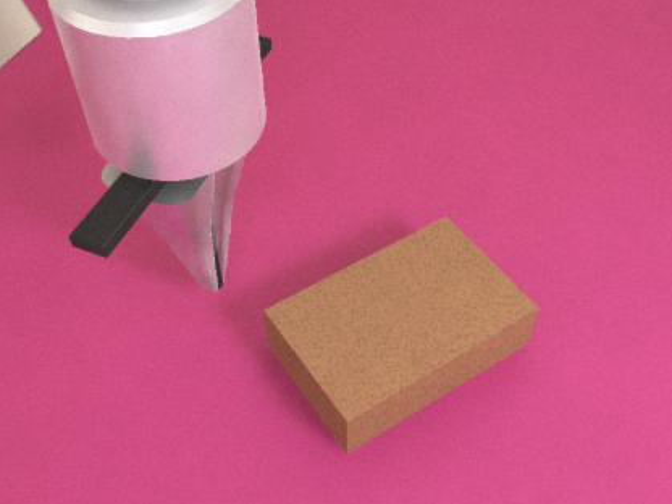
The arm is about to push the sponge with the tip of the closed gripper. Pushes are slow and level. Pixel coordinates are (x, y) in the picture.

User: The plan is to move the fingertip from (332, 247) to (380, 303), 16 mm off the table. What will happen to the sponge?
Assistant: It slides along with almost no turn.
